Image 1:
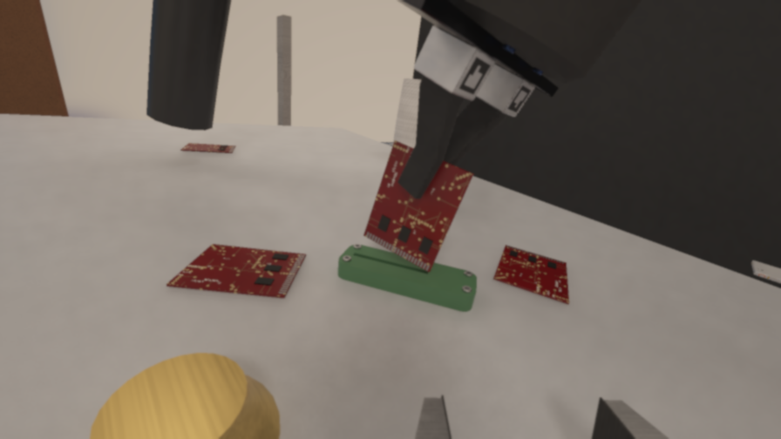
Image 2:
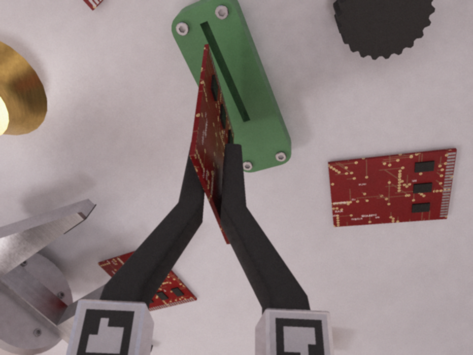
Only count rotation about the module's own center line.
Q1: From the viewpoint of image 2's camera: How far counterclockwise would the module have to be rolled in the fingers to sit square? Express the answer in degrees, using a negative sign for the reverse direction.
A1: -17
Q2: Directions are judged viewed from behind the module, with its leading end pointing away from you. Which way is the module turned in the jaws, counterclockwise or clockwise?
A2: counterclockwise
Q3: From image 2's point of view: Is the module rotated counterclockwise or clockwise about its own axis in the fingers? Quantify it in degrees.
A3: counterclockwise, 17°
